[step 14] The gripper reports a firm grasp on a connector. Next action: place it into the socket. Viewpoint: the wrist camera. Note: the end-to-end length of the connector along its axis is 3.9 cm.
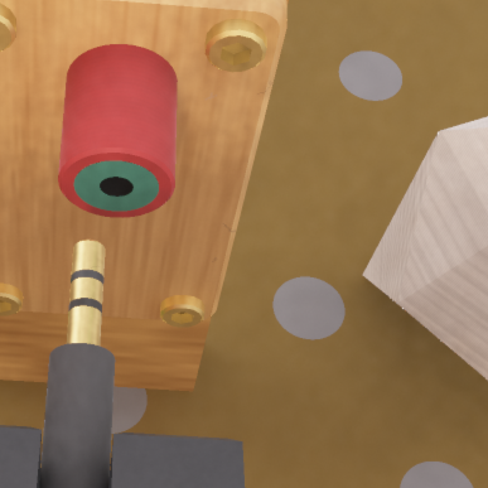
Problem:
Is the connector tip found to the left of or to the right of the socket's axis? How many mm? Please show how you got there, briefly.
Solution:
Leading end at (89,245), socket at (116,186)
Gap along the axis ≈ 7.2 mm
Pushed straight in, it lands at (93,191)
Its miss has a component of 23.2 px to the left
Scale that way ≈ 8.96 px/mm
Offset = 23.2 / 8.96 = 2.6 mm
Final answer: Left, 2.6 mm
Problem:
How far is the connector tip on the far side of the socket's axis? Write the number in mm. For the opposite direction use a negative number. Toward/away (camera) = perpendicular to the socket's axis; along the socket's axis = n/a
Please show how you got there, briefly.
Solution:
Leading end at (89,245), socket at (116,186)
Gap along the axis ≈ 7.2 mm
Pushed straight in, it lands at (93,191)
Its miss has a component of 6.2 px further from the camera
Scale that way ≈ 5.26 px/mm
Offset = 6.2 / 5.26 = 1.2 mm
Final answer: 1.2
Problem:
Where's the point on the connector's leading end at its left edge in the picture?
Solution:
(78,244)
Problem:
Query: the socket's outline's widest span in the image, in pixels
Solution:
34 px
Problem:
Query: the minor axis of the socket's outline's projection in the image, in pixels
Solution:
20 px
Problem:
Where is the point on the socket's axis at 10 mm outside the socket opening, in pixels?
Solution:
(112,262)
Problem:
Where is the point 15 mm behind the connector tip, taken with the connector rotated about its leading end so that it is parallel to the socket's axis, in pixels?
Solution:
(81,367)
